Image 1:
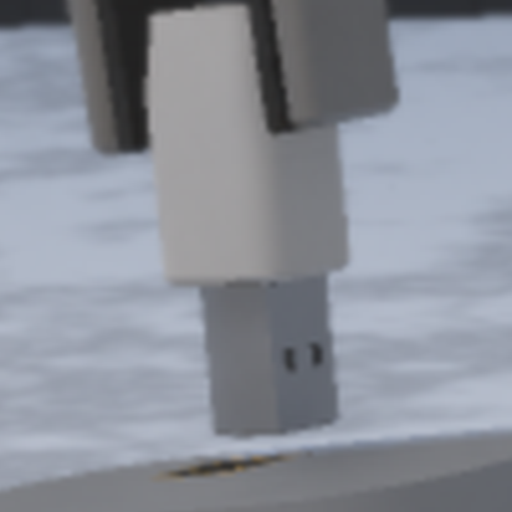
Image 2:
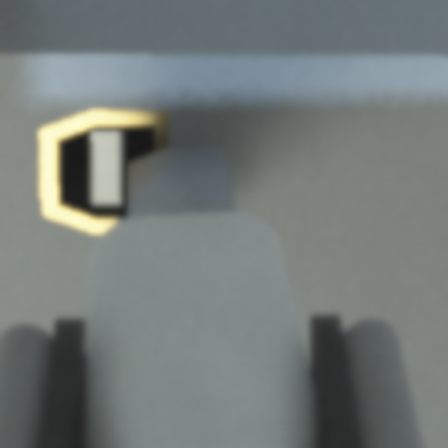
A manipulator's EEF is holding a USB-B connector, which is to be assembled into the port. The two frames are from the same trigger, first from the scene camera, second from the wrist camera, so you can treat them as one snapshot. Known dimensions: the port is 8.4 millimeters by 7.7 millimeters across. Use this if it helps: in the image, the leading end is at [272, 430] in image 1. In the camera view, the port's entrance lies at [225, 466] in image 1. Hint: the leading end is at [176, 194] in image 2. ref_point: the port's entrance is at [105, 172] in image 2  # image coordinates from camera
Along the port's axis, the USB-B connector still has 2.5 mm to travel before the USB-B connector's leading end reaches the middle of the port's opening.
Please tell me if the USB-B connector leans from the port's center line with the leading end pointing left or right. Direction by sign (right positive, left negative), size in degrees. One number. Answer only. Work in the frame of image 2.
-3.4
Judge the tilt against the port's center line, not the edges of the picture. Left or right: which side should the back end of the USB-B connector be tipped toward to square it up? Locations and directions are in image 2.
Left
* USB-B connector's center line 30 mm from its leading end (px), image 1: [236, 47]
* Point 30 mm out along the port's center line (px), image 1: [165, 89]
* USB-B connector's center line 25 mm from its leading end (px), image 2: [199, 425]
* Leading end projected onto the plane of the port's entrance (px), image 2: [176, 176]
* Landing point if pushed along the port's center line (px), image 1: [277, 462]
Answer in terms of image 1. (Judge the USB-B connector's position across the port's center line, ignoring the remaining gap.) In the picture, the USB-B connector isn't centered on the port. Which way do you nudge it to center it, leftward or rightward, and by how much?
Leftward, 4 mm
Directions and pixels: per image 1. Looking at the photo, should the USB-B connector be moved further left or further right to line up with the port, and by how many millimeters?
Further left, 4 mm
